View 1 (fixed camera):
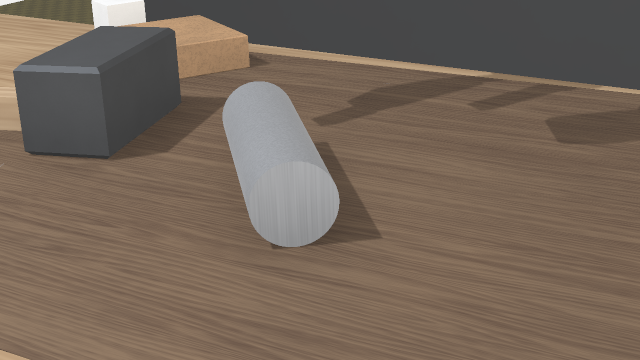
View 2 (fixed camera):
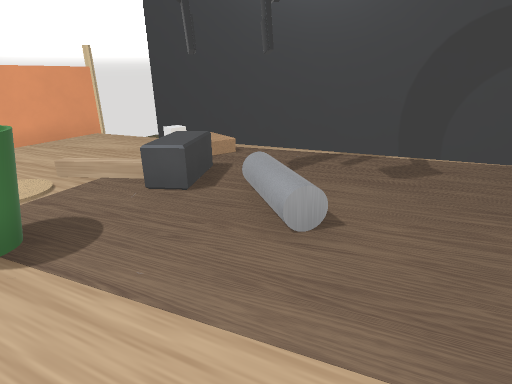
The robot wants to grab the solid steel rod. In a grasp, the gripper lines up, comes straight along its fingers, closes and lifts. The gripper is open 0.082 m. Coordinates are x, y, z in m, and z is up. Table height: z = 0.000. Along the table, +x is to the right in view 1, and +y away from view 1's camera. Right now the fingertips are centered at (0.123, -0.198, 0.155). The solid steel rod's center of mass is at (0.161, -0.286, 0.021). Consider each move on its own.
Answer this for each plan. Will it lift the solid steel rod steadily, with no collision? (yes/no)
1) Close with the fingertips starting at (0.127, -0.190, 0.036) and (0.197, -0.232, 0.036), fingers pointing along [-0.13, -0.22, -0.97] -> no
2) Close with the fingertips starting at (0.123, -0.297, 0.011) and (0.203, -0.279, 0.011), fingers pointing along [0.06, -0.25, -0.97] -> yes
